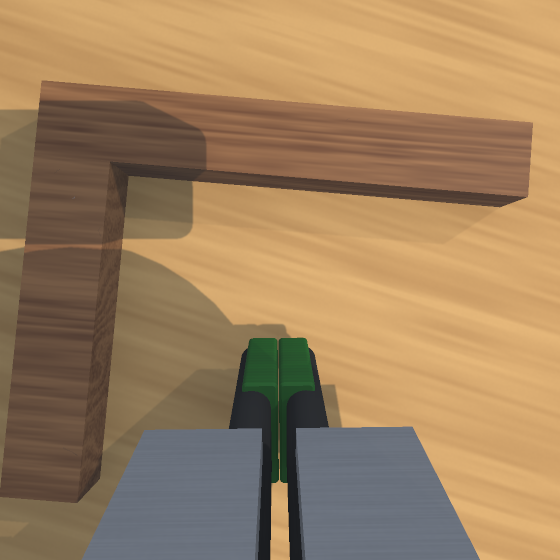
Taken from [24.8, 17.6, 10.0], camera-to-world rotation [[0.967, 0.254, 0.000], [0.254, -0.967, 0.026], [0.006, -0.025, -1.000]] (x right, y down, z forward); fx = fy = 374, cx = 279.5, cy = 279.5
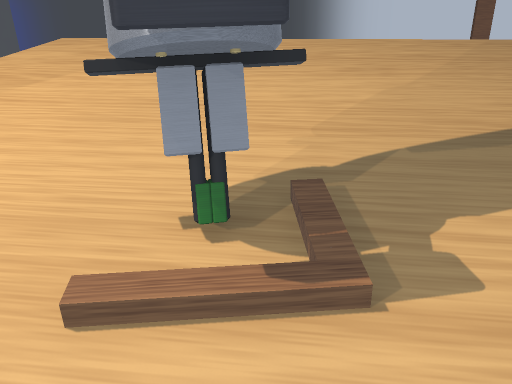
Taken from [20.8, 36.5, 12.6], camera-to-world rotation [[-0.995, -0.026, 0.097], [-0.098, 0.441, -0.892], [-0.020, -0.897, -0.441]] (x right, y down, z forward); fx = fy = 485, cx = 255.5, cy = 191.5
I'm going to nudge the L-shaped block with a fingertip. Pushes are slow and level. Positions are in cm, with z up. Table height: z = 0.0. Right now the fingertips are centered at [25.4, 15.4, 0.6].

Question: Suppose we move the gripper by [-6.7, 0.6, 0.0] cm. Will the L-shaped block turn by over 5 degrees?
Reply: Yes.
